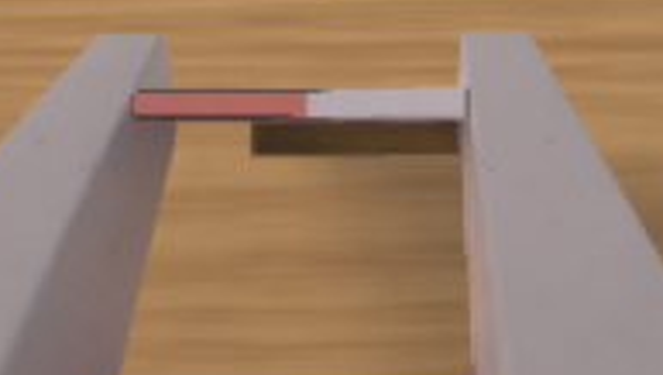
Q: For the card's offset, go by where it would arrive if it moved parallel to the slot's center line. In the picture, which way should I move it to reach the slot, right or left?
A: right
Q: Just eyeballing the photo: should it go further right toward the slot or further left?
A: It should go further right.
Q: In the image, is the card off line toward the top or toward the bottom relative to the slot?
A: Toward the top
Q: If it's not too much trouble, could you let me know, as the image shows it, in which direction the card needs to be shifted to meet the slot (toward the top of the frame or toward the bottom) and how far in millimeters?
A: Toward the bottom of the frame, 2.0 mm
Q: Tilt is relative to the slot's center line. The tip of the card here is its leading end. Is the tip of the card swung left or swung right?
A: It's swung right.
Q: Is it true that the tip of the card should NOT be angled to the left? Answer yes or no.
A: no
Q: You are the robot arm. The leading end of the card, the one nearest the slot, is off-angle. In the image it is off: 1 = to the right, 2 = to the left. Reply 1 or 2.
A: 1
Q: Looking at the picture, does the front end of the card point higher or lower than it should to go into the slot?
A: higher
